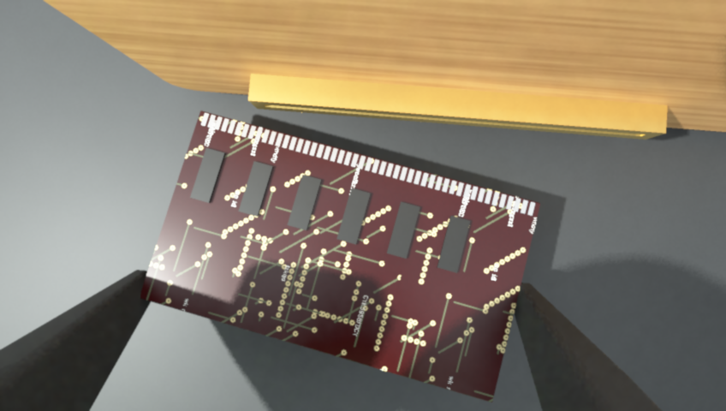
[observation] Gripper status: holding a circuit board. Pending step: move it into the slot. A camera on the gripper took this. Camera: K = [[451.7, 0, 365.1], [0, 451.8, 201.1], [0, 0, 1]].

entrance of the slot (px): [450, 120]
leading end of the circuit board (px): [367, 156]
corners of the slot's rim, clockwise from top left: [271, 105], [637, 134], [632, 135], [273, 107]
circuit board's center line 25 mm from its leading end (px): [342, 242]
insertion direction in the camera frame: [0.09, -1.00, 0.04]
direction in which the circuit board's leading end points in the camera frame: [0.27, -0.96, 0.10]
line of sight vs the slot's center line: 77°
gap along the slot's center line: 10.1 mm
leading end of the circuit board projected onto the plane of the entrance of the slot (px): [370, 120]
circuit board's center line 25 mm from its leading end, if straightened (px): [359, 245]
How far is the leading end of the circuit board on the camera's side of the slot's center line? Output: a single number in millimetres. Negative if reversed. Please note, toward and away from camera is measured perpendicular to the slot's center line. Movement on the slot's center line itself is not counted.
-7.0
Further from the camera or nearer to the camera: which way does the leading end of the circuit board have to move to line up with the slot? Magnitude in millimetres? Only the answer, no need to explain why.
7.0 mm nearer
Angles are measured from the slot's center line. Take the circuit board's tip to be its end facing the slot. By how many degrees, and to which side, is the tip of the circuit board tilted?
10° to the right
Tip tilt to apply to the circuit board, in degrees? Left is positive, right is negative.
+10°
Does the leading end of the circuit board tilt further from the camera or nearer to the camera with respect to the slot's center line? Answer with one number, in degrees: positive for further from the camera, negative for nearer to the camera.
4
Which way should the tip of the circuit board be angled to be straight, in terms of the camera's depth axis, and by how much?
Toward the camera, 4°
